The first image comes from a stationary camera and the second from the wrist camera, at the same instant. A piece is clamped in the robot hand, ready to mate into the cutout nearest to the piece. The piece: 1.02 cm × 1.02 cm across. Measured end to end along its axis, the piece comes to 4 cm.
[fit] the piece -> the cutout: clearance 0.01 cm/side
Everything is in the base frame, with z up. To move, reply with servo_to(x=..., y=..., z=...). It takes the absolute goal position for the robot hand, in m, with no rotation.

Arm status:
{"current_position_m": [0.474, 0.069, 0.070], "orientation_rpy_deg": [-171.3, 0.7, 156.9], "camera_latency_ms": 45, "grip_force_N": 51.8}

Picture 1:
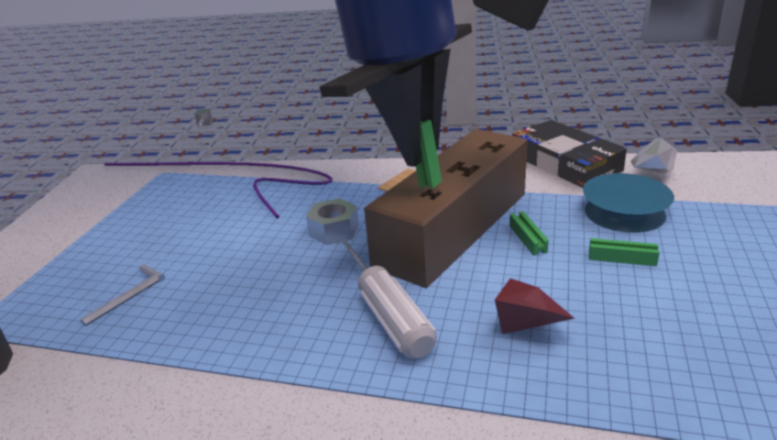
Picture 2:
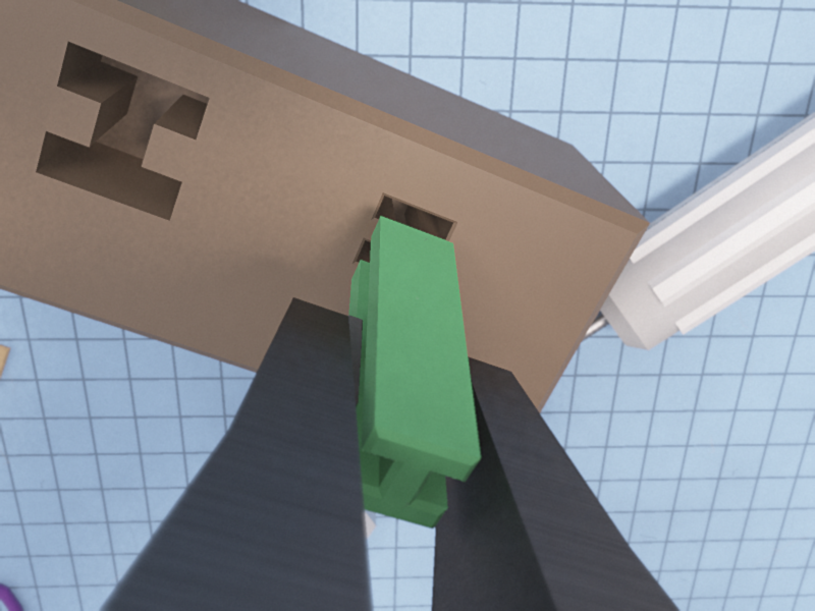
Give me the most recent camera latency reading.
45 ms
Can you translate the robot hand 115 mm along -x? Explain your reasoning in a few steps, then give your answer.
Now at [0.474, 0.069, 0.070]
Move by [-0.115, 0.000, 0.000]
x: 0.474 - 0.115 = 0.359
y: 0.069 + 0.000 = 0.069
z: 0.070 + 0.000 = 0.070
=> servo_to(x=0.359, y=0.069, z=0.070)
